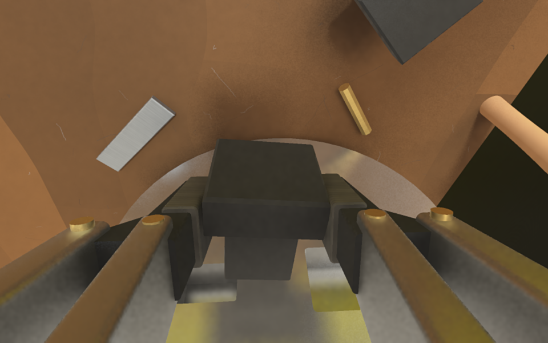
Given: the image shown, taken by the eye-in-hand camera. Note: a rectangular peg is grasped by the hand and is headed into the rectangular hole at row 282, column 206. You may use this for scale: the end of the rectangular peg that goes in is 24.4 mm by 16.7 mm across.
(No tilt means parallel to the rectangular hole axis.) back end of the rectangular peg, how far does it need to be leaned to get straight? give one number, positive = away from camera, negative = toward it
-5.7°
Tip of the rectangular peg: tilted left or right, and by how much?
Left by 6.9°
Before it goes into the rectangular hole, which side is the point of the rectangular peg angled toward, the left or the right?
It's angled toward the left.
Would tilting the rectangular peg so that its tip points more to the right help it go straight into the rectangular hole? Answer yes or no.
yes
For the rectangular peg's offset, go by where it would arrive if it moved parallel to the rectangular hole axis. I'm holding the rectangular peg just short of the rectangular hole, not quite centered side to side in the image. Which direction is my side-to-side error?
Rightward.
